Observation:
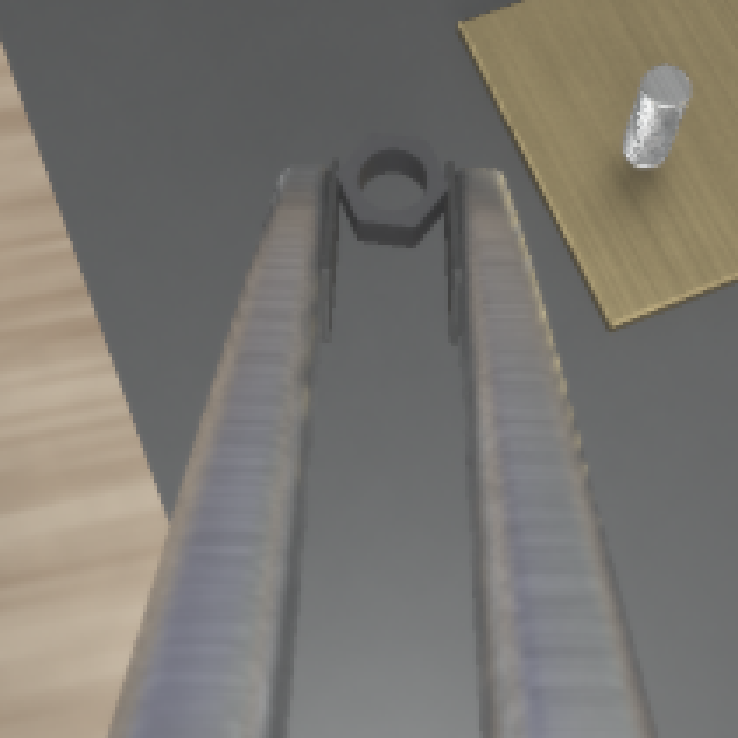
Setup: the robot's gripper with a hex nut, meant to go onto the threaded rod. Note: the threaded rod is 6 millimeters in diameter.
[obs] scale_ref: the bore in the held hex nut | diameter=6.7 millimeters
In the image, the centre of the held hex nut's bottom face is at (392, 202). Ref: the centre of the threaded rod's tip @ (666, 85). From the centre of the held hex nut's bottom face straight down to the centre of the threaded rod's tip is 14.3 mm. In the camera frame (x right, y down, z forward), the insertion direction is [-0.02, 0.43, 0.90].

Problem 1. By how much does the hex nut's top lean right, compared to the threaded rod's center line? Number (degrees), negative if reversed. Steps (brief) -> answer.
Lower end at (392, 202)
10 mm back along its center line: (393, 155)
If it were straight, that would be at (393, 155)
The difference has a component of 0.0 px right
At about 10.65 px/mm, that's 0.0 / 10.65 = 0.0 mm
Its top leans asin(0.0 / 10) = 0° that way
Answer: 0
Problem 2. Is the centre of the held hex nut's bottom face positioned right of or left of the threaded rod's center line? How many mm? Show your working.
Lower end at (392, 202), threaded rod at (666, 85)
Gap along the axis ≈ 14.3 mm
Pushed straight on, it lands at (391, 260)
Its miss has a component of 233.9 px left
Scale that way ≈ 8.95 px/mm
Offset = 233.9 / 8.95 = 26.1 mm
Answer: Left, 26.1 mm
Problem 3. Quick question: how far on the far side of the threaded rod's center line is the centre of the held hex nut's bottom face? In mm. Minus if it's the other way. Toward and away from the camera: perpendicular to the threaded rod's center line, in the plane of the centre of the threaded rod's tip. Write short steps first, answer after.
Lower end at (392, 202), threaded rod at (666, 85)
Gap along the axis ≈ 14.3 mm
Pushed straight on, it lands at (391, 260)
Its miss has a component of 226.0 px towards the camera
Scale that way ≈ 7.89 px/mm
Offset = 226.0 / 7.89 = 28.6 mm
Answer: -28.6
